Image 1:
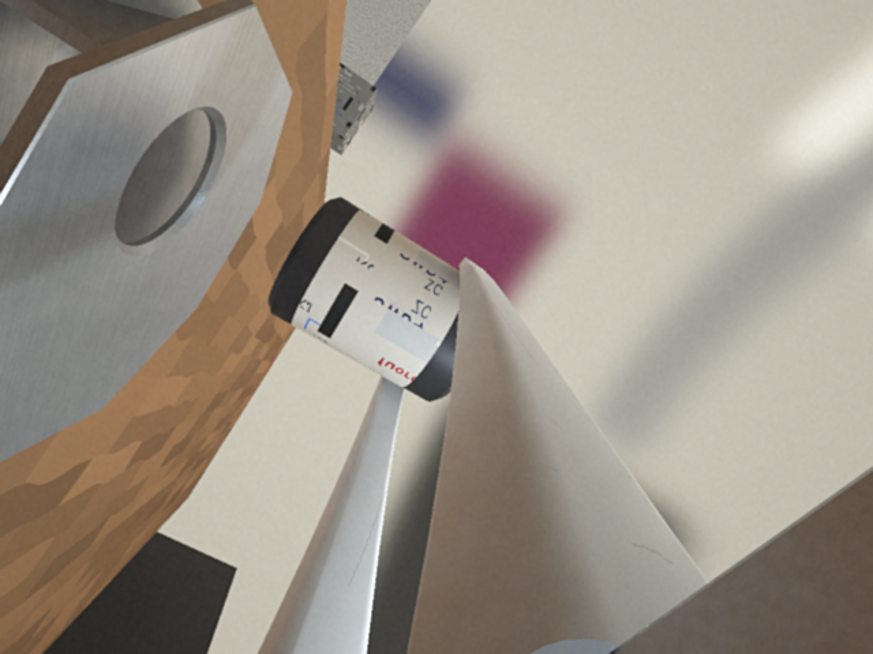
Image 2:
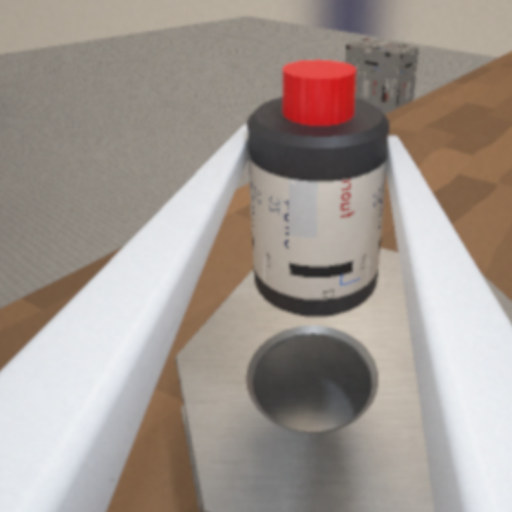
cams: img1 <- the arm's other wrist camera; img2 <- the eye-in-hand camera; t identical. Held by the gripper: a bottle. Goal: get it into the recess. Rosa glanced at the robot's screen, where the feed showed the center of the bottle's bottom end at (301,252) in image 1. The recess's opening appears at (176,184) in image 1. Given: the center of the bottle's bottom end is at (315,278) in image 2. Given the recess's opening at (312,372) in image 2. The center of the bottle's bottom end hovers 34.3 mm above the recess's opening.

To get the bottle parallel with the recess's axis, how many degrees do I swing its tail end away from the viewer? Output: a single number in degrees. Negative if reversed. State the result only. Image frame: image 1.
0.2
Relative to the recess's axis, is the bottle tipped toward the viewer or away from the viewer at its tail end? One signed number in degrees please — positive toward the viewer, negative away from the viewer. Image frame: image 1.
0.2
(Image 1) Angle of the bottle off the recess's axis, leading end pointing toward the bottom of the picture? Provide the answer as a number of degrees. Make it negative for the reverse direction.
0.5
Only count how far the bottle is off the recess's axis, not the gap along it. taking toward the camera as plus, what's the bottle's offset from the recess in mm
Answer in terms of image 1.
-4.4 mm
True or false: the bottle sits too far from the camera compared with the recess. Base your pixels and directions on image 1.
True
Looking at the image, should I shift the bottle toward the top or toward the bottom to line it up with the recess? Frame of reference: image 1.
Shift it toward the bottom of the image.
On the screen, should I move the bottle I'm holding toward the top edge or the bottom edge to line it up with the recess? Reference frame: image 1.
bottom
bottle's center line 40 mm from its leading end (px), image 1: (422,324)
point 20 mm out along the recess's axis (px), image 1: (247,227)
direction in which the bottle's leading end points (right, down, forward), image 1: [-0.84, -0.51, -0.18]
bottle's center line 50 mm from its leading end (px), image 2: (318,128)
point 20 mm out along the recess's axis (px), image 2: (314,325)
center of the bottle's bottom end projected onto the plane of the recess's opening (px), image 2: (313,361)
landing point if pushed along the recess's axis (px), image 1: (186,182)
